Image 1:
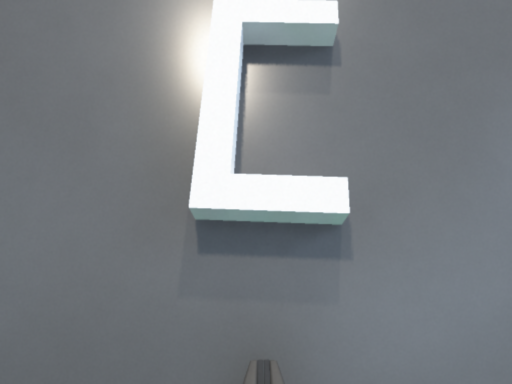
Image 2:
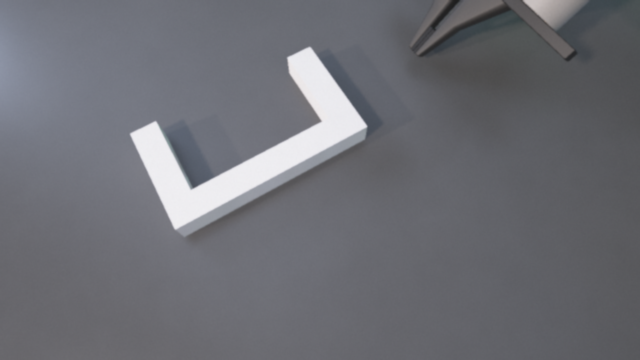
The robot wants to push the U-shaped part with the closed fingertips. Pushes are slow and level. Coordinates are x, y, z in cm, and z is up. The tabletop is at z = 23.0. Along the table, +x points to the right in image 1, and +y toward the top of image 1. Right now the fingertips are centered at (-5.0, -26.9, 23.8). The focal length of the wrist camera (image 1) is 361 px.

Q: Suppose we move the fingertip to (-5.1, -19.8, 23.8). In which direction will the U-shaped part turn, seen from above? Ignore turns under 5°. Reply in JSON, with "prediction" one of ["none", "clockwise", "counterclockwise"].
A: {"prediction": "none"}

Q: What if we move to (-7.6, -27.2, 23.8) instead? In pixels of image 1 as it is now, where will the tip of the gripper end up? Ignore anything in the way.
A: (188, 373)

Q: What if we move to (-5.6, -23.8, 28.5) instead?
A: (242, 240)

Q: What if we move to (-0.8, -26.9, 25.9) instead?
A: (411, 371)
